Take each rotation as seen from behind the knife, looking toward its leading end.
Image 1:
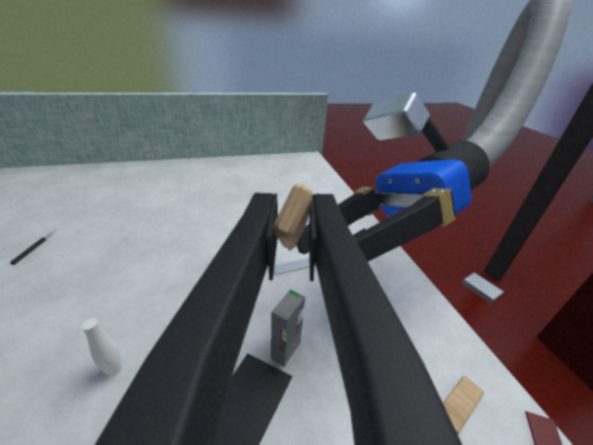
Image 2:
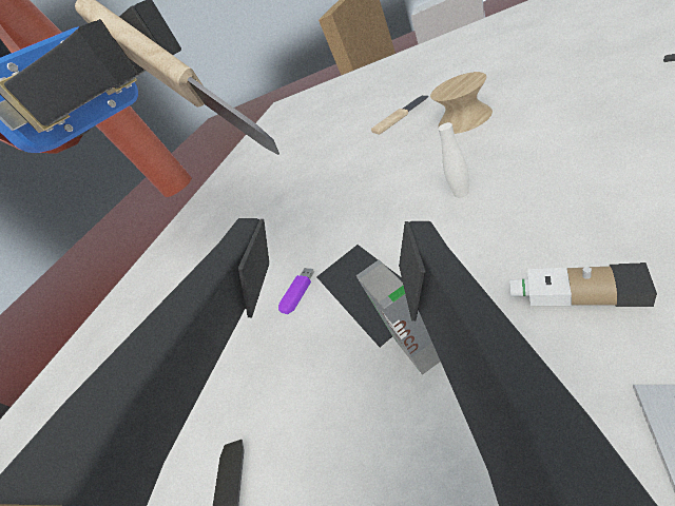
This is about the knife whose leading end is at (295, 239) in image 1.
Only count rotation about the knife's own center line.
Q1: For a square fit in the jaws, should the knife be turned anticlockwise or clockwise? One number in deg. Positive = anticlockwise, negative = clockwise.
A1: 24
